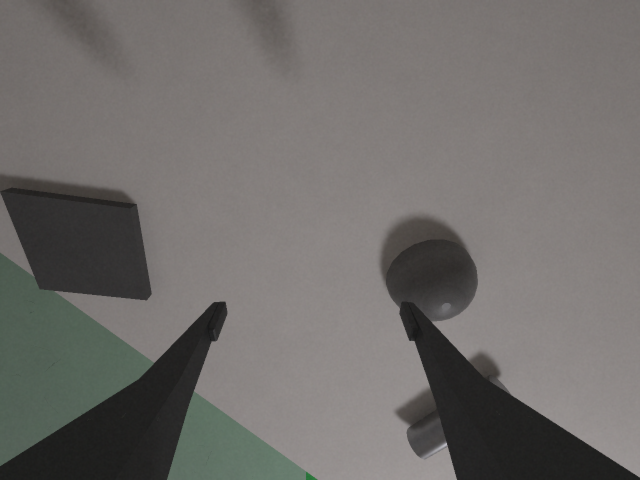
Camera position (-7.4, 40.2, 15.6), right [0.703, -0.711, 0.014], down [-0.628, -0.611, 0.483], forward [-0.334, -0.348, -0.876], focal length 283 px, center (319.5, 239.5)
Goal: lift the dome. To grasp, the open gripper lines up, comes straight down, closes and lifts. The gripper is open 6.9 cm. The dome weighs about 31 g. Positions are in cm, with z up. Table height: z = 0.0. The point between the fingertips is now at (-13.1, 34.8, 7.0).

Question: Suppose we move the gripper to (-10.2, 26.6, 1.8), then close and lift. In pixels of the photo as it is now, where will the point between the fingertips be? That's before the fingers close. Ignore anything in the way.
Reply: (441, 293)

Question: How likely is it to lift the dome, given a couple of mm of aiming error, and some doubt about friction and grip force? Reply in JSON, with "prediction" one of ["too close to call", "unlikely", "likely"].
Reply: {"prediction": "unlikely"}

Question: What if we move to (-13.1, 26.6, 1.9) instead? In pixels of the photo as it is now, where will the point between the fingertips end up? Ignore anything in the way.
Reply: (403, 318)

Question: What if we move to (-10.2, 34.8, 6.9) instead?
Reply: (368, 262)
